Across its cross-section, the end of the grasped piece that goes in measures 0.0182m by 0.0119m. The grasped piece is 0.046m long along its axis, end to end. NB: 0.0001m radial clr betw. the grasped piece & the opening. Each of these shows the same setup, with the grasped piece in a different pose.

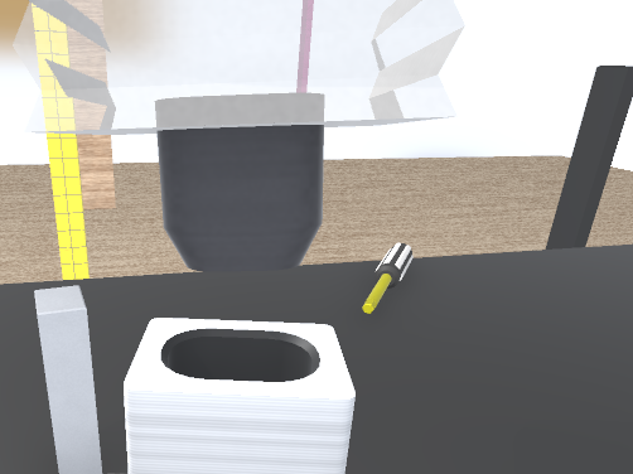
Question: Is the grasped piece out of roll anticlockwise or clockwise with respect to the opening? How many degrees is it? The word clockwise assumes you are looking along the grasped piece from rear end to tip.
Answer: 0.0°
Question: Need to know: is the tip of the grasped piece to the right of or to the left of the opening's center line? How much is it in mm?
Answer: 0 mm
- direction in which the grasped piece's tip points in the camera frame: [0.03, 0.96, 0.29]

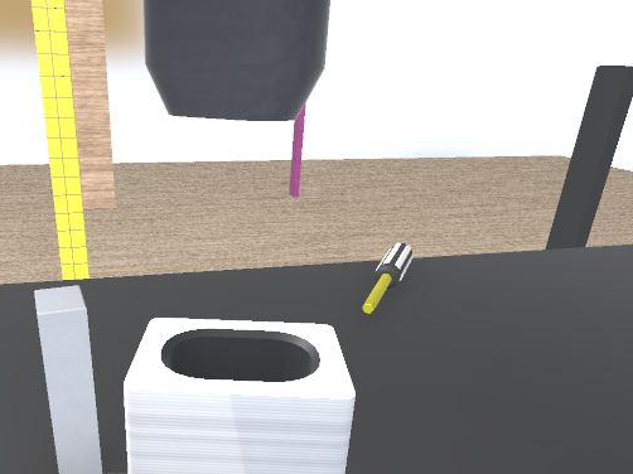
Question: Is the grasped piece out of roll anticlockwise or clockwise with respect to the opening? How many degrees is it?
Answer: clockwise, 28.0°
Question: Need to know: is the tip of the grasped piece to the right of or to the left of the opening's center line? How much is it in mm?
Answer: left, 2 mm
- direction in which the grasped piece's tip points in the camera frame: [-0.03, 0.92, 0.38]

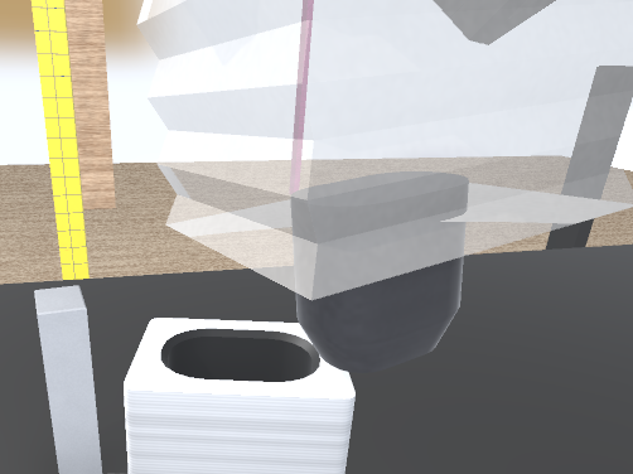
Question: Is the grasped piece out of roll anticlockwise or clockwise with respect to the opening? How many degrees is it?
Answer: anticlockwise, 28.2°
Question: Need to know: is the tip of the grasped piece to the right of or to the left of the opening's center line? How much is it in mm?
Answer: right, 16 mm
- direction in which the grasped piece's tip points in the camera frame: [0.10, 0.92, 0.37]

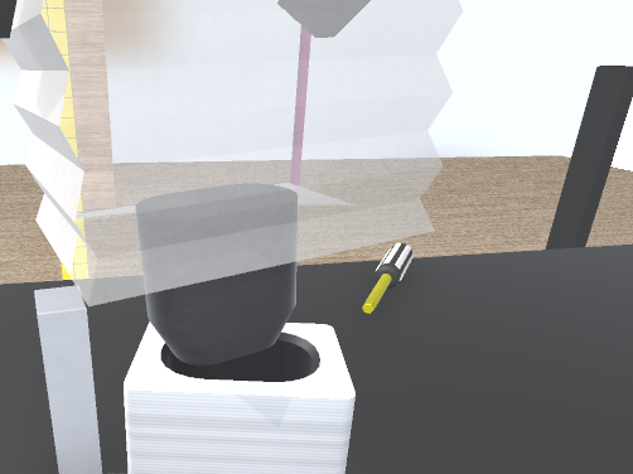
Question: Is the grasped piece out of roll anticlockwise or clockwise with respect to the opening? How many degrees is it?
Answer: anticlockwise, 28.3°
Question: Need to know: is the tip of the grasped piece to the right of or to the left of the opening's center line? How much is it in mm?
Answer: left, 2 mm
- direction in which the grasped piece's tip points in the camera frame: [0.04, 0.91, 0.42]

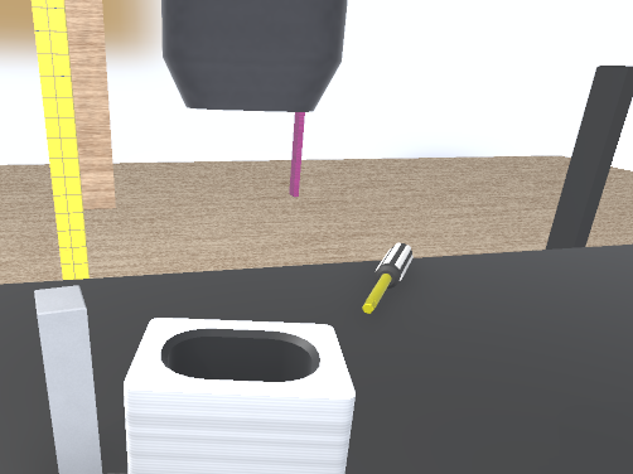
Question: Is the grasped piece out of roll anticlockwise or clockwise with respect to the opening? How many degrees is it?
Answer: 0.0°
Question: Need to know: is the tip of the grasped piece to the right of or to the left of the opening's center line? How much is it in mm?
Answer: 0 mm
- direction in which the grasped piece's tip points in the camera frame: [-0.03, 0.92, 0.38]

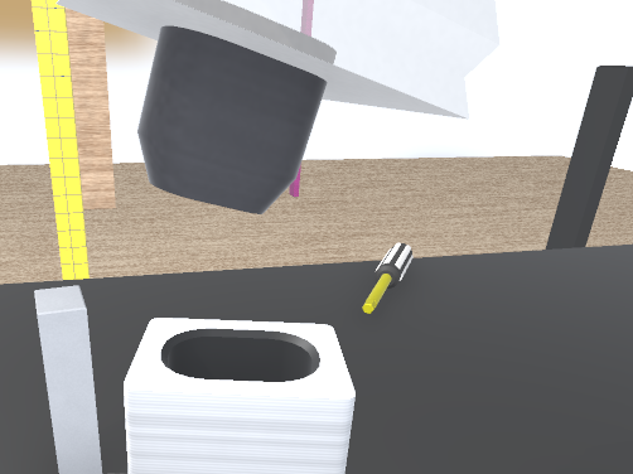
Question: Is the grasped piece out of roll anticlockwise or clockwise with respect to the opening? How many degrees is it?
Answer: anticlockwise, 23.3°
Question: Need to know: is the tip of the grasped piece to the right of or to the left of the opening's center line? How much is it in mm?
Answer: left, 4 mm
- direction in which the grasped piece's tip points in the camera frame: [-0.28, 0.91, 0.30]

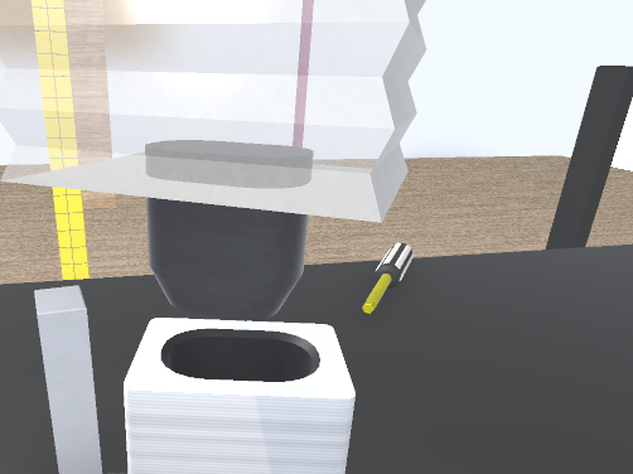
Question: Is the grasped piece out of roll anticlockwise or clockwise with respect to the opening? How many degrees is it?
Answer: clockwise, 18.9°
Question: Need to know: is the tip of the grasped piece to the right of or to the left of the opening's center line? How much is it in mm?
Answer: left, 2 mm
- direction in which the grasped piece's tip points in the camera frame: [-0.03, 0.92, 0.38]

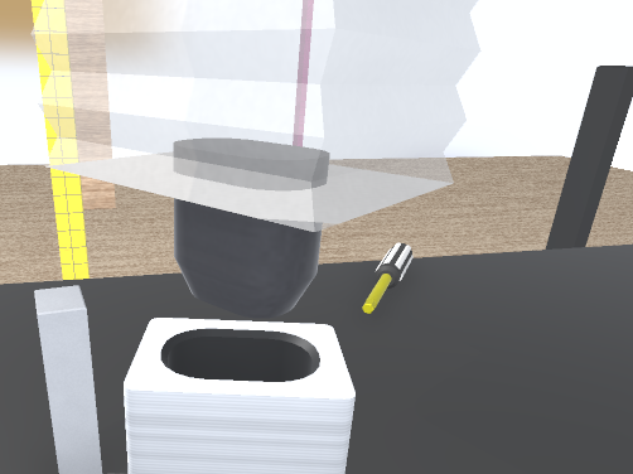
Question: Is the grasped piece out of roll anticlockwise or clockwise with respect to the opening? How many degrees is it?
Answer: clockwise, 38.5°
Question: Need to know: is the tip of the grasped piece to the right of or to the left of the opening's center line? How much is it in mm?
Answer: 0 mm
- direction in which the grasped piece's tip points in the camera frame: [-0.03, 0.92, 0.40]
